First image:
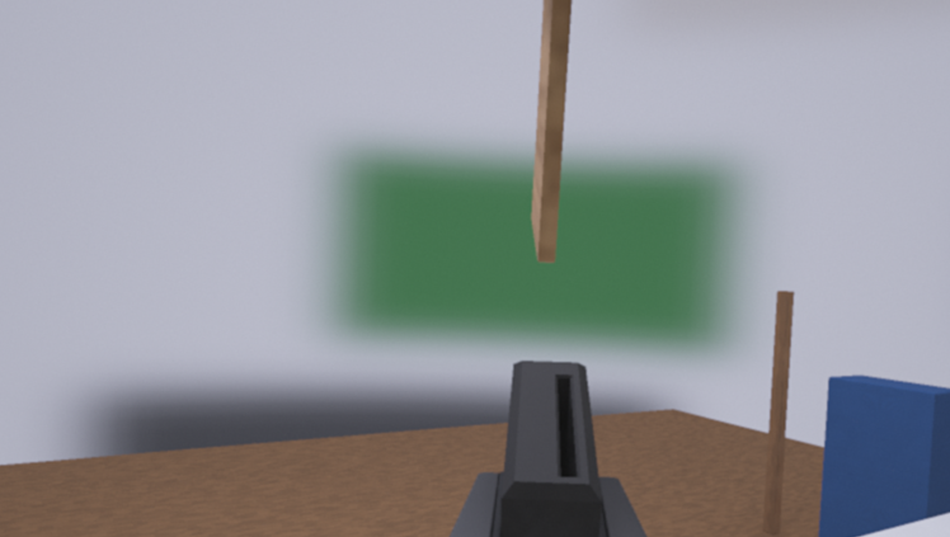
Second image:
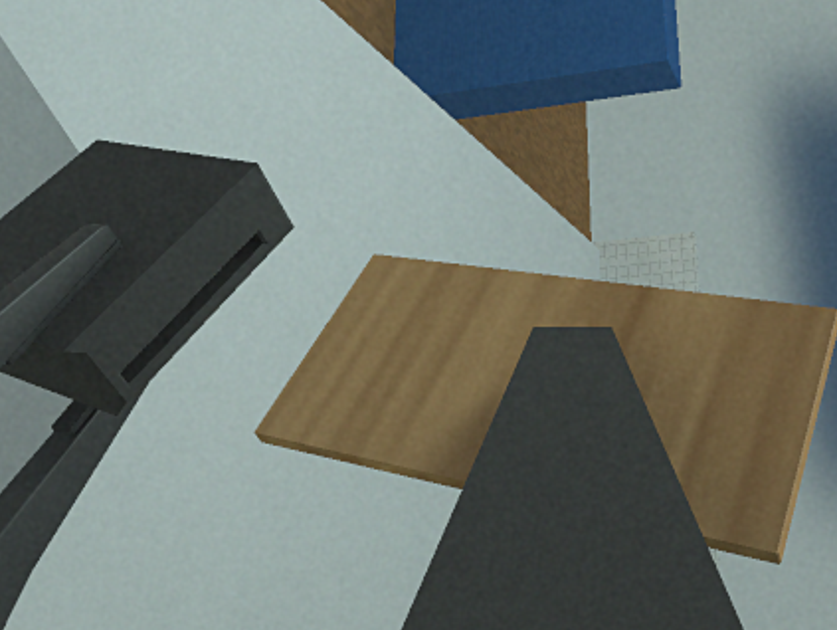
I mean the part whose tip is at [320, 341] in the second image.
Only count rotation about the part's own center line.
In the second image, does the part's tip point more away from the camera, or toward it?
Away

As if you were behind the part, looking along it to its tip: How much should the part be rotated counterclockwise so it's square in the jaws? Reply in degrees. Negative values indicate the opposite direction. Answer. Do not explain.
-26.1

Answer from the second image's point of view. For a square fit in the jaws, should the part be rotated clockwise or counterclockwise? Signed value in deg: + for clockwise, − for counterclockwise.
26.1

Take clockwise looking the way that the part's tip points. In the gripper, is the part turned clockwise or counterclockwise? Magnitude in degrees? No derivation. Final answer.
26.1° counterclockwise
